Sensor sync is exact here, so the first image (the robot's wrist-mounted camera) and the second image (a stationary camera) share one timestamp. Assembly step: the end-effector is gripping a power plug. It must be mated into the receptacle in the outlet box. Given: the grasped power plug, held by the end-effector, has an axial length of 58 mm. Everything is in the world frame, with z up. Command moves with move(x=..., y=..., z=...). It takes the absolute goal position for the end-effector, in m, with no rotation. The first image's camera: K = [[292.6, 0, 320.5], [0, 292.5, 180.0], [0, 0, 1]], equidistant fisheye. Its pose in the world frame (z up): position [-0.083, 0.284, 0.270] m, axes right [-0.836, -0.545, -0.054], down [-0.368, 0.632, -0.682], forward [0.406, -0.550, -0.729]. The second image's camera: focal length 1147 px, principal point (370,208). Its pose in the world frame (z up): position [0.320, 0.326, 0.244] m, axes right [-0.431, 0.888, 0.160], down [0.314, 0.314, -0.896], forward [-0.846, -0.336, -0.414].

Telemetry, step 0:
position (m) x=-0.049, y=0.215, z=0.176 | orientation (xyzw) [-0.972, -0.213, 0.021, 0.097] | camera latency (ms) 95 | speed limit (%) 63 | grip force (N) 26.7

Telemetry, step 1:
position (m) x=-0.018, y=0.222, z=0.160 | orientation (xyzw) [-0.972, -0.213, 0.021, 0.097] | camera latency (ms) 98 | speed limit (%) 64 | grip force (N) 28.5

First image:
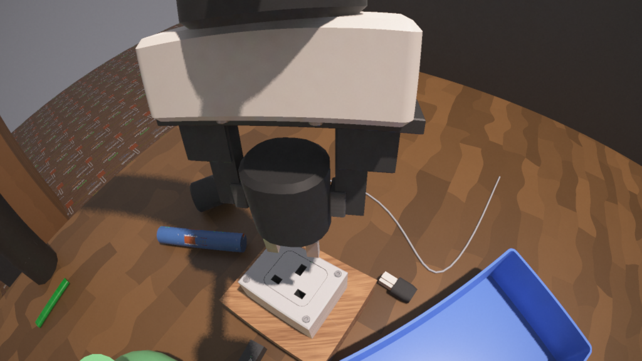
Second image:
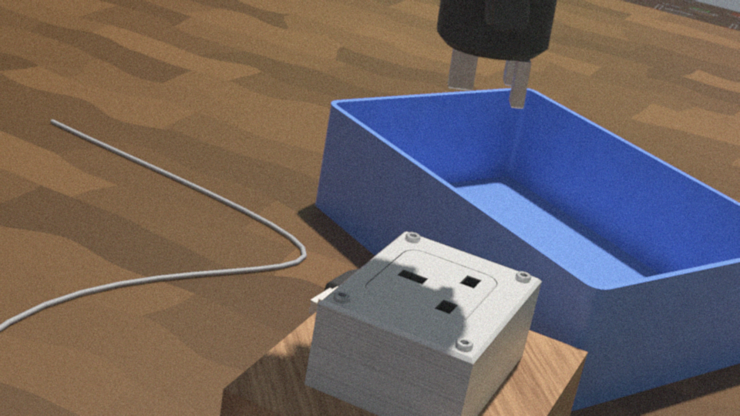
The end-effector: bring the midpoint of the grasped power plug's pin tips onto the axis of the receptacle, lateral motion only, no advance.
move(x=-0.007, y=0.222, z=0.160)
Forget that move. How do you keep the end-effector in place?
move(x=-0.018, y=0.222, z=0.160)
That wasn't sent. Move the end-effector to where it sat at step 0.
move(x=-0.049, y=0.215, z=0.176)
